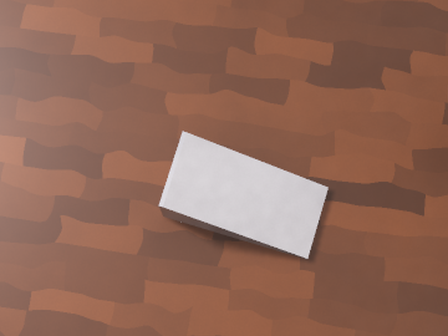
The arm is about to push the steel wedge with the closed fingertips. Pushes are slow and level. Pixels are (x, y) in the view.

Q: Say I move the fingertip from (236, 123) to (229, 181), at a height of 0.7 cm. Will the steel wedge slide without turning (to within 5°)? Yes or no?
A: Yes

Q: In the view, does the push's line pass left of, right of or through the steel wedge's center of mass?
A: Through it

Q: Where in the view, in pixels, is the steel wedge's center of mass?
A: (226, 192)

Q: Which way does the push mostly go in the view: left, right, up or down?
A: down
